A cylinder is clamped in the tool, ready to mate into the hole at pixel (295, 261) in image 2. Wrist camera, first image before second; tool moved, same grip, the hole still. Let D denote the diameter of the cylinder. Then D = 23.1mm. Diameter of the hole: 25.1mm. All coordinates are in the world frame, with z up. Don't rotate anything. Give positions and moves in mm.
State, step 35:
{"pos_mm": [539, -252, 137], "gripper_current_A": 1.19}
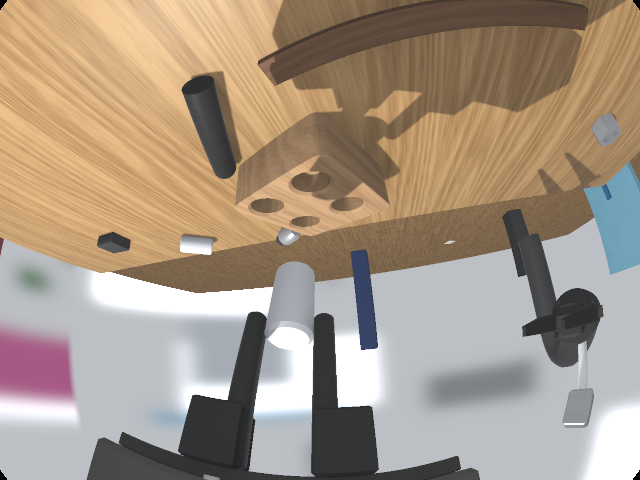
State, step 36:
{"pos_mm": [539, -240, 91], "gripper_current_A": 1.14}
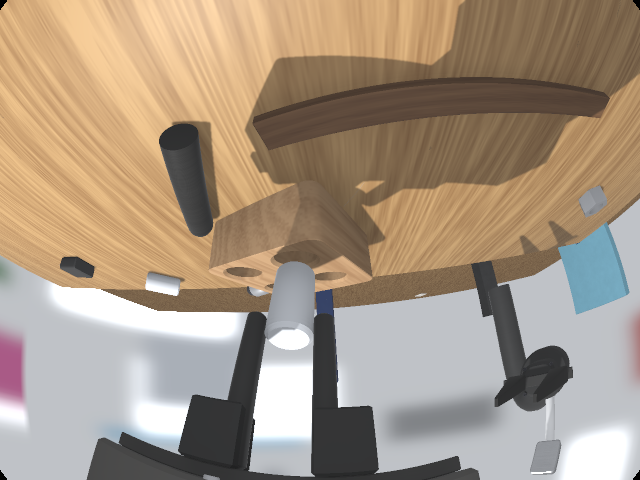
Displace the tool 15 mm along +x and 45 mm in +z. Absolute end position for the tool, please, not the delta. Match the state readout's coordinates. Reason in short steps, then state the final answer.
Now at [539, -240, 91]
Move by [15, 0, 45]
x: 539 + 15 = 554
y: -240 + 0 = -240
z: 91 + 45 = 136
Final answer: [554, -240, 136]
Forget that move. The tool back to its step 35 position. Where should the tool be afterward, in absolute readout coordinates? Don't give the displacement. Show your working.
Now at [539, -240, 91]
Move by [0, -12, 46]
x: 539 + 0 = 539
y: -240 - 12 = -252
z: 91 + 46 = 137
Final answer: [539, -252, 137]
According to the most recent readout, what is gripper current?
1.14 A
